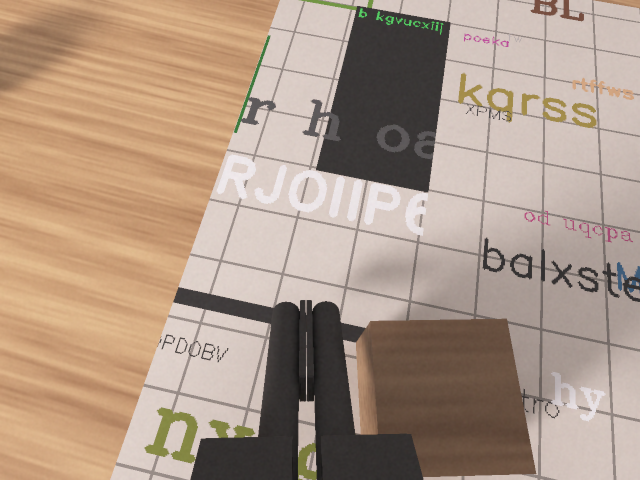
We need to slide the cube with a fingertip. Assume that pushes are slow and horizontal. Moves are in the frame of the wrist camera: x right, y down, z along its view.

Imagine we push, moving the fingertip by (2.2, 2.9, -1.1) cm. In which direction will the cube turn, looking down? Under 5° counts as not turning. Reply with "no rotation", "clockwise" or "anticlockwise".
anticlockwise
